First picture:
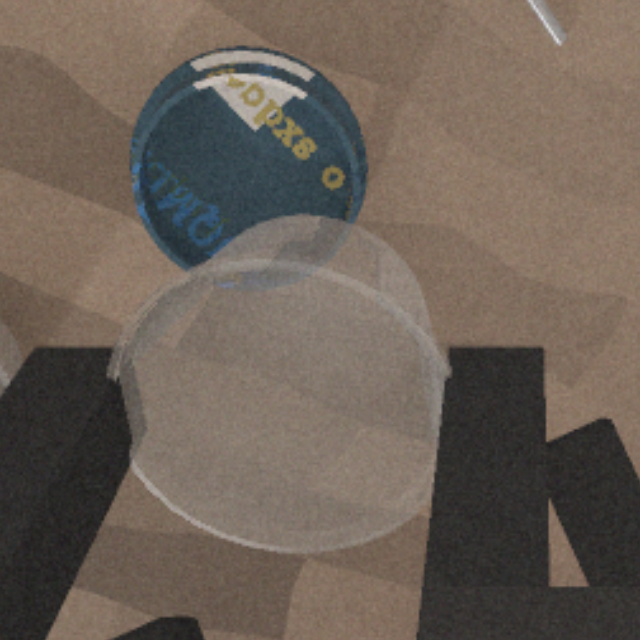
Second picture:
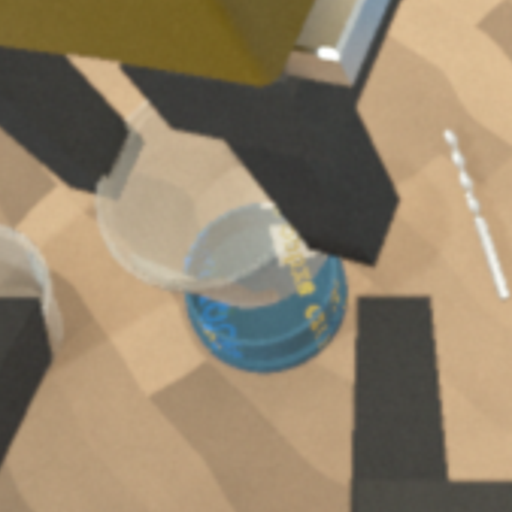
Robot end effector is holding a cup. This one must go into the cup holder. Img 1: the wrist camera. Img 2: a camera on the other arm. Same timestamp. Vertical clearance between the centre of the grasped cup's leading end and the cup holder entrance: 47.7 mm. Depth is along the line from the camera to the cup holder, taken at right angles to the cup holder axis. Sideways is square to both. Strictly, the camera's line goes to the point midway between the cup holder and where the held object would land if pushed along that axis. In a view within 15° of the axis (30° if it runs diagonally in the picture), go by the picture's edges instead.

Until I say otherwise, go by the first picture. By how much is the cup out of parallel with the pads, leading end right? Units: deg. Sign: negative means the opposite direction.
0

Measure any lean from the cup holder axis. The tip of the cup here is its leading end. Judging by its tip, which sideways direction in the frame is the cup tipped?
Right

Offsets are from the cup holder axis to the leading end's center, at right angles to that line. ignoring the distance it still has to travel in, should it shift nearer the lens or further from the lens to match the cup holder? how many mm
nearer the lens, 6.6 mm

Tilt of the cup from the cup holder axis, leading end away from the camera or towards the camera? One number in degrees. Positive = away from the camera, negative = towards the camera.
-8

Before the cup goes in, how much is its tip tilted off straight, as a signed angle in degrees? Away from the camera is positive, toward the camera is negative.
-8°
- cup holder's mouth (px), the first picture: (248, 186)
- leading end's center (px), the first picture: (315, 318)
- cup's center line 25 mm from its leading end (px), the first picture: (288, 405)
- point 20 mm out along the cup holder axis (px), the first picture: (243, 218)
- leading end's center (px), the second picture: (257, 229)
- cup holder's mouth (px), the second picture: (258, 271)
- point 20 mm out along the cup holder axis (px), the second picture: (246, 238)
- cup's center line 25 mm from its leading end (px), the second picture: (213, 178)
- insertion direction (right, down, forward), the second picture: [0.04, 0.36, 0.93]
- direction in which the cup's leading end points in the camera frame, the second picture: [0.23, 0.31, 0.92]
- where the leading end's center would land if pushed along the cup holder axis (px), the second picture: (285, 312)
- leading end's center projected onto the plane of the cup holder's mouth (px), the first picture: (313, 225)
